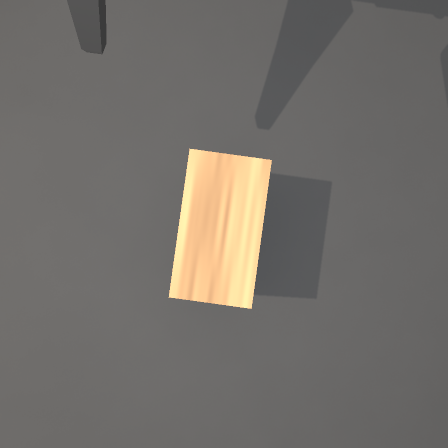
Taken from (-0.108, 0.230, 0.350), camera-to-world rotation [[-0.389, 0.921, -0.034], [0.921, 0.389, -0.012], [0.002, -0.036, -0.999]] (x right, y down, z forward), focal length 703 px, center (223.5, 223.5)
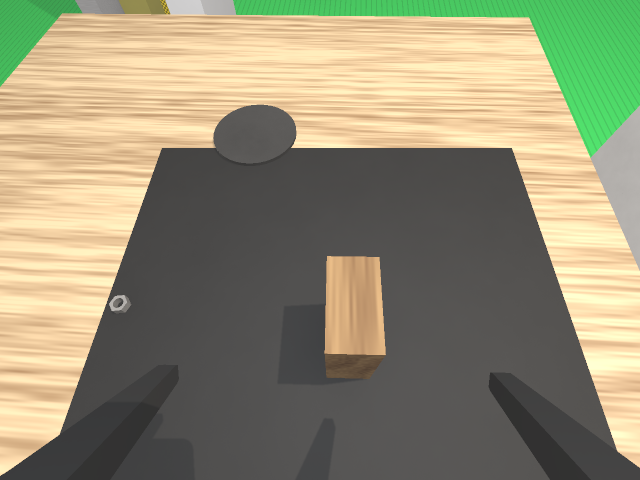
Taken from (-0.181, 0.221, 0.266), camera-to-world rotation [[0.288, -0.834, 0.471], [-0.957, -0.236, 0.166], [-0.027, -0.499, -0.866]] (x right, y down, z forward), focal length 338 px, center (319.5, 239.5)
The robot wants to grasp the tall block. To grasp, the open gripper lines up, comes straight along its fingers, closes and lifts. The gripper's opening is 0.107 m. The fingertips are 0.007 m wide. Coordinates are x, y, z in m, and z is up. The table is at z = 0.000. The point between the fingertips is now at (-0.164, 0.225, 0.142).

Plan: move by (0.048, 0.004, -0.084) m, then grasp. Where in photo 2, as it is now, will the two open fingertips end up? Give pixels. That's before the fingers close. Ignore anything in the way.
(260, 314) and (430, 317)

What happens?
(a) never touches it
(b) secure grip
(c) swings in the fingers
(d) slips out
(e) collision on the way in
b

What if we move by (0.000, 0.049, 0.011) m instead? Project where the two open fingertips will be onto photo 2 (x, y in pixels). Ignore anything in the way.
(38, 323) and (349, 329)

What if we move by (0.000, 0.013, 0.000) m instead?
(146, 361) and (450, 368)

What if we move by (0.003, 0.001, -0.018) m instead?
(198, 370) and (469, 376)

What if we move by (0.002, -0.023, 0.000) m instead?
(240, 386) and (561, 395)
